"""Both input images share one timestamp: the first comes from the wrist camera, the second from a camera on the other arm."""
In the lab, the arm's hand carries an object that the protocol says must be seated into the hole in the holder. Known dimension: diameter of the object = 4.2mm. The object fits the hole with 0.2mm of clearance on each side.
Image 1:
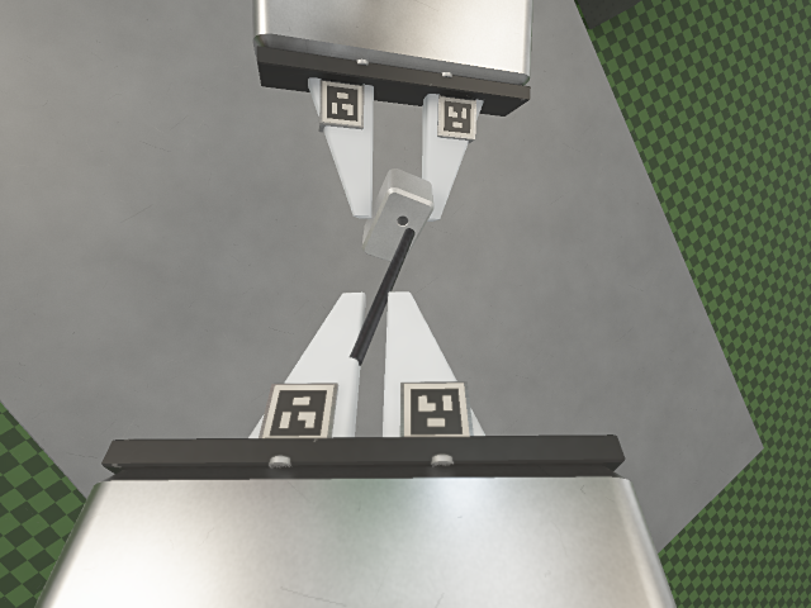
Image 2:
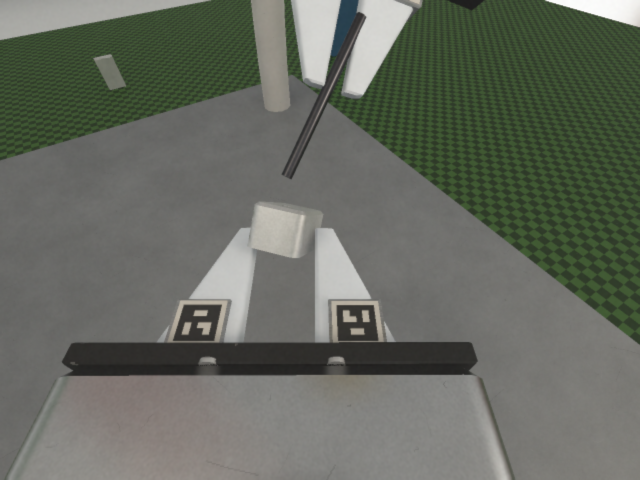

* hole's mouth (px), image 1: (402, 221)
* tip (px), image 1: (409, 232)
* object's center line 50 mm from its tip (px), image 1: (368, 329)
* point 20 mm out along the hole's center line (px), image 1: (402, 252)
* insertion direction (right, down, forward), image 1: [0.00, -0.71, 0.70]
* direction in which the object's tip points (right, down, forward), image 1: [0.25, -0.69, 0.68]
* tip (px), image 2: (286, 177)
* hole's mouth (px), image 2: (287, 206)
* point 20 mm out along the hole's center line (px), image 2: (297, 153)
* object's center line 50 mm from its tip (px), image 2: (346, 49)
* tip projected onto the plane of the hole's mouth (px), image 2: (281, 205)
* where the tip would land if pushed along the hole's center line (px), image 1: (409, 217)
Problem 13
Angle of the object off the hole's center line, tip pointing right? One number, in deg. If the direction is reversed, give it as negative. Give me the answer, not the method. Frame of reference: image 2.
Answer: -14
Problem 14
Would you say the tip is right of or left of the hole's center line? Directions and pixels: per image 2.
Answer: left
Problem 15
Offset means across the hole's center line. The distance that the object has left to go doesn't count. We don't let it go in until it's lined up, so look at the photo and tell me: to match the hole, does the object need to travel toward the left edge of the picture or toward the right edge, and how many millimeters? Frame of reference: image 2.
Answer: Toward the right edge, 2.5 mm
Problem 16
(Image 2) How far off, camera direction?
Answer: 2.2 mm too close to the camera.
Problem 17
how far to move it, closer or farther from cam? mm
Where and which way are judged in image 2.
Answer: farther, 2.2 mm
